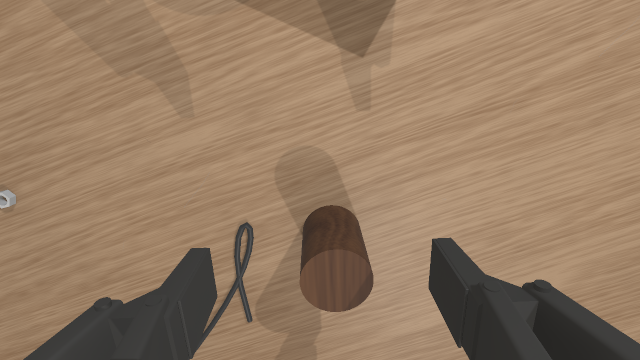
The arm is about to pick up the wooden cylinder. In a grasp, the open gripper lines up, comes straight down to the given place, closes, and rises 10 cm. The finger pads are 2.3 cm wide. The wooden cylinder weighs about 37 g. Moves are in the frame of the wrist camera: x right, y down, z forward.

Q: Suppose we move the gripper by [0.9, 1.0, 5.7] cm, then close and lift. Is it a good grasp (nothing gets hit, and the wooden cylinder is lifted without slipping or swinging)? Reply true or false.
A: true

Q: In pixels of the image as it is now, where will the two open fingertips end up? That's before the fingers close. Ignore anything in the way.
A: [259, 262] and [413, 256]

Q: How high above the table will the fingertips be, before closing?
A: 3.3 cm

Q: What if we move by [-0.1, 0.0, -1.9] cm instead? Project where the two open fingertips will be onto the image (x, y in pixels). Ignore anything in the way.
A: [193, 287] and [443, 277]

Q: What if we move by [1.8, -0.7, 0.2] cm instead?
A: [258, 254] and [471, 245]

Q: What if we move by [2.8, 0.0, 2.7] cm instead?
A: [289, 257] and [469, 250]

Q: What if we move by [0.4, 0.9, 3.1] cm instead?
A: [241, 273] and [418, 265]

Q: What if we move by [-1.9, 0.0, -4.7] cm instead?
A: [91, 319] and [416, 305]

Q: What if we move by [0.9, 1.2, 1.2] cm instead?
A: [242, 292] and [440, 284]
